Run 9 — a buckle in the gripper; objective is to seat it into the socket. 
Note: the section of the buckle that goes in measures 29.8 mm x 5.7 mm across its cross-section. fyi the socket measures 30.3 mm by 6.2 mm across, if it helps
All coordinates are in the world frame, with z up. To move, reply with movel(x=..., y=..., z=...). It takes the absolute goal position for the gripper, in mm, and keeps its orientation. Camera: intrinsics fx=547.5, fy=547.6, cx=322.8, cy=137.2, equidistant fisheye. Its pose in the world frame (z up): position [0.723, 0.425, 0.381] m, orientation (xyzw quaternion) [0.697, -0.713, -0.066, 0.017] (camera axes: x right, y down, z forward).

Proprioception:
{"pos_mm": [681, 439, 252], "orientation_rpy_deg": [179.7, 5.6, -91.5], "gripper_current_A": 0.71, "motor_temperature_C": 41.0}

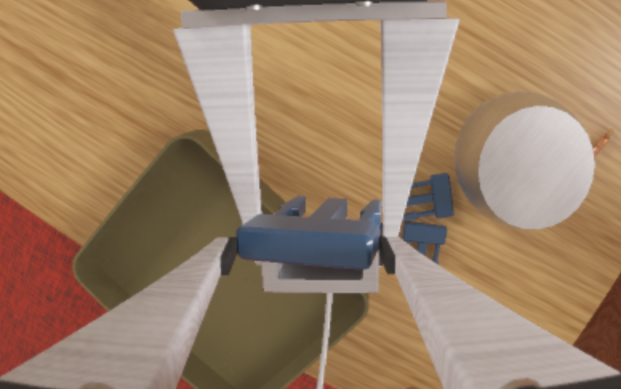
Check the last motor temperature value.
41.0 C
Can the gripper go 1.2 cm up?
movel(x=681, y=439, z=264)
